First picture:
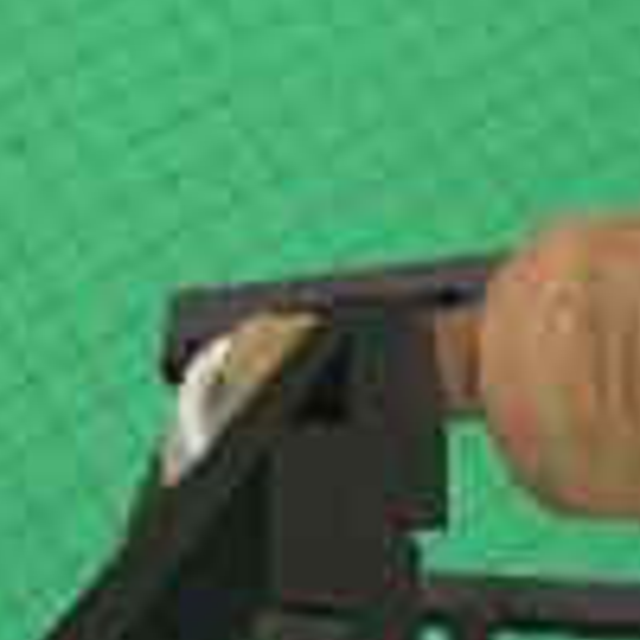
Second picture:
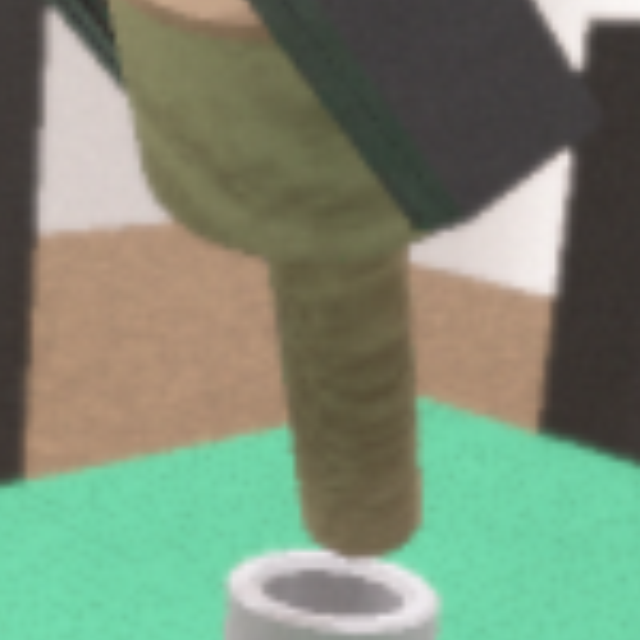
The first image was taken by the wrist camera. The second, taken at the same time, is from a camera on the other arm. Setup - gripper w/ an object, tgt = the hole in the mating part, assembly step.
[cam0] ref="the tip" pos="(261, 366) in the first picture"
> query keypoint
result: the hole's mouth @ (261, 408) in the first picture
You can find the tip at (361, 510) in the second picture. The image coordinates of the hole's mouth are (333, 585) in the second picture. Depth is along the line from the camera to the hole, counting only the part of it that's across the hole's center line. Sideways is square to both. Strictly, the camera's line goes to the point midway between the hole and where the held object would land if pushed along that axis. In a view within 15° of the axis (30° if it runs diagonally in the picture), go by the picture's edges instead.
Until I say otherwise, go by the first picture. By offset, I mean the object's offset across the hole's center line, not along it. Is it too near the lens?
No

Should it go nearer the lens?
Yes

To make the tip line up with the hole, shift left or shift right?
right

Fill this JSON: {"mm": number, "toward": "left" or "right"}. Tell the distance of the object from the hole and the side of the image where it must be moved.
{"mm": 1.6, "toward": "right"}

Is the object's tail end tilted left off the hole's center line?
no

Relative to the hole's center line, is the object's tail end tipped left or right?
right

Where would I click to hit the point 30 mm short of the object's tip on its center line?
(550, 364)

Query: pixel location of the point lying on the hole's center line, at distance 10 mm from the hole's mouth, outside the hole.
(284, 366)

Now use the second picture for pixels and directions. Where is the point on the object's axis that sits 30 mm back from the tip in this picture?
(328, 160)

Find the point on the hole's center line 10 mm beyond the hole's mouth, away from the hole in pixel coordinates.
(343, 436)

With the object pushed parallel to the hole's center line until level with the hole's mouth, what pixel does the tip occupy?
(356, 580)

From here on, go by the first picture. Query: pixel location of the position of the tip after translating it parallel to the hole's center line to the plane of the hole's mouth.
(250, 386)
